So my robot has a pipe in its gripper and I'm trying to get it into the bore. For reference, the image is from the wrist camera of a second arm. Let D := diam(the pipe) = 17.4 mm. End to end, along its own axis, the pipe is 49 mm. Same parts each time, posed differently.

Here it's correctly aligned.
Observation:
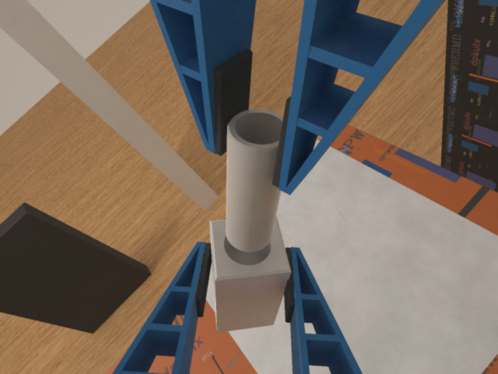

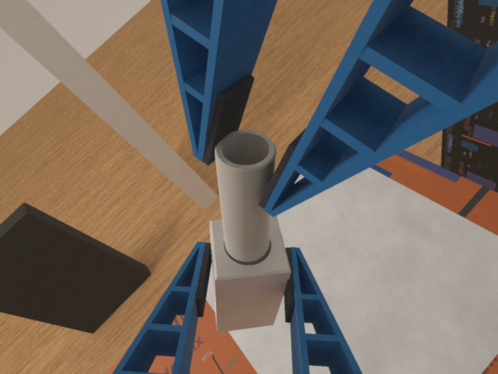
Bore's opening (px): x=247, y=243
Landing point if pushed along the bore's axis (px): x=246, y=243
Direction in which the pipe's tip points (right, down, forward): [0.01, 0.67, 0.74]

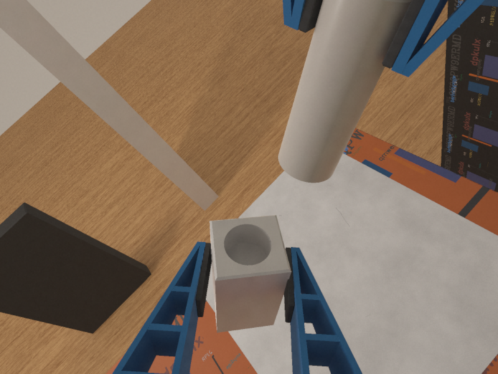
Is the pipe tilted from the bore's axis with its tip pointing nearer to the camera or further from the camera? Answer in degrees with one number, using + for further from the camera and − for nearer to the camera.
-1
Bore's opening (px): x=247, y=243
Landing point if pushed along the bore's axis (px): x=285, y=238
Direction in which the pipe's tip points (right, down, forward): [-0.14, 0.66, 0.74]

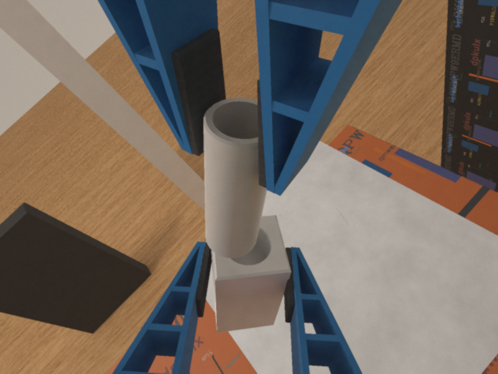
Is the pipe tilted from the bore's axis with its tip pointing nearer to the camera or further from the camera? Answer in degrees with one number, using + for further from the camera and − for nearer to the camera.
1
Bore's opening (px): x=247, y=243
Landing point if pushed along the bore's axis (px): x=230, y=260
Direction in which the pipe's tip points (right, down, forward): [-0.08, 0.65, 0.75]

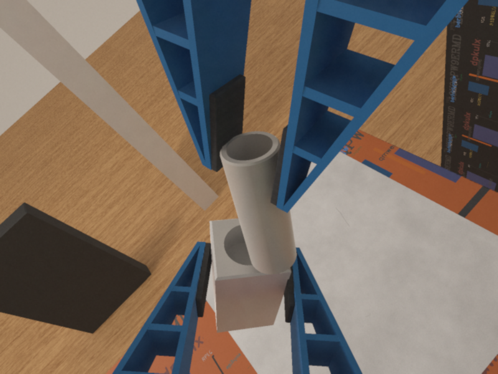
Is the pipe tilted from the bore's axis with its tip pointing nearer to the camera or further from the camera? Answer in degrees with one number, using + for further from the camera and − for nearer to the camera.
-7
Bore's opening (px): x=247, y=243
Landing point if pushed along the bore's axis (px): x=272, y=258
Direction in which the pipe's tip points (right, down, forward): [0.19, 0.76, 0.62]

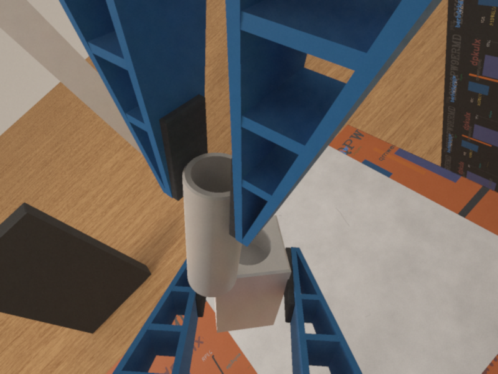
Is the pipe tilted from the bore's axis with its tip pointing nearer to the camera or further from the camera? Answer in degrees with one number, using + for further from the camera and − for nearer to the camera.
-4
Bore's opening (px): x=247, y=243
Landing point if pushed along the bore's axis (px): x=212, y=278
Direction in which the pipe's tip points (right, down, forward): [-0.10, 0.71, 0.70]

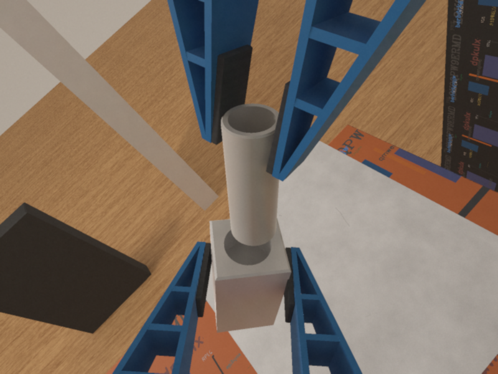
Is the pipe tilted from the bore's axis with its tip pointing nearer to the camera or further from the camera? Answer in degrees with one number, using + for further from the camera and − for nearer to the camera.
-3
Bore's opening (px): x=247, y=243
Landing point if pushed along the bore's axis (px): x=252, y=236
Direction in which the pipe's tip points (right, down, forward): [0.03, 0.71, 0.70]
